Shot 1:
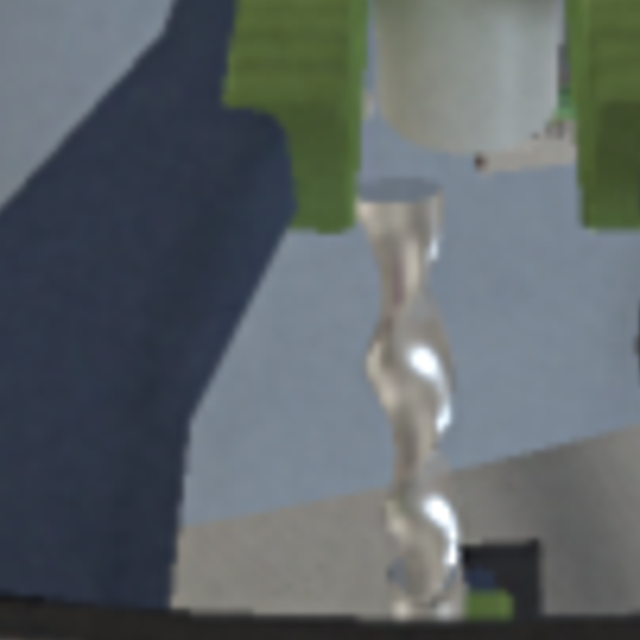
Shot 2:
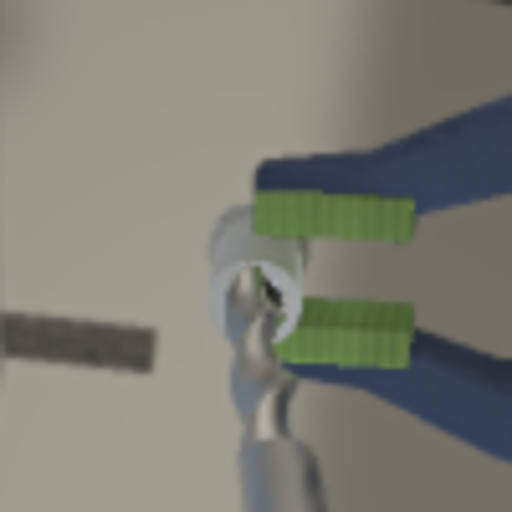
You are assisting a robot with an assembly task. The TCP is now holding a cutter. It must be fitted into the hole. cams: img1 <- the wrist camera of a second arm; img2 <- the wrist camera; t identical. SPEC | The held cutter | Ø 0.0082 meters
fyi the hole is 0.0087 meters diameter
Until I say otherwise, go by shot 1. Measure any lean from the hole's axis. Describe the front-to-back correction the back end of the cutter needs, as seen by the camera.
Leaning away from the camera
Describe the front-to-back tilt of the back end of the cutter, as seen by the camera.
Leaning toward the camera
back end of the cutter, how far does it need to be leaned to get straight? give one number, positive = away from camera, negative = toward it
+5°
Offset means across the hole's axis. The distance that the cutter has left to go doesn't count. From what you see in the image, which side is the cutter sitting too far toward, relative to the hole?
The left
